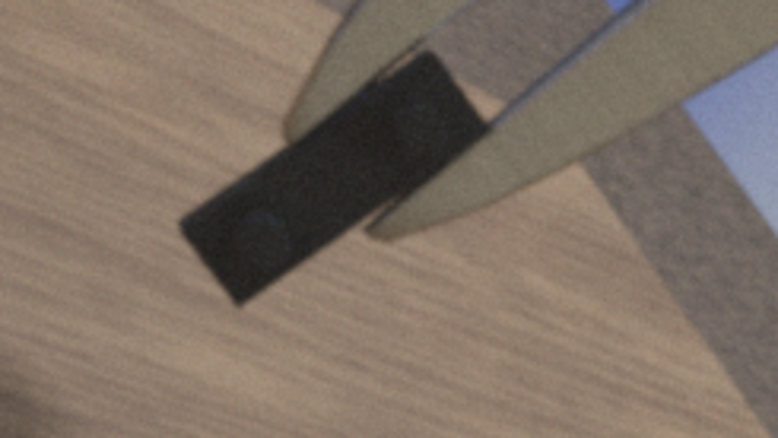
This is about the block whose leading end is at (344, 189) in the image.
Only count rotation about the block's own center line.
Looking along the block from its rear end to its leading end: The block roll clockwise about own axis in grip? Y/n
no
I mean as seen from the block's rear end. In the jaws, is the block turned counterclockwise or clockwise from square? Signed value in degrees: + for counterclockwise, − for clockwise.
5
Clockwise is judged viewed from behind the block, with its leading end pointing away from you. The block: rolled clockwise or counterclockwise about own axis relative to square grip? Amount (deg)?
counterclockwise, 5 deg
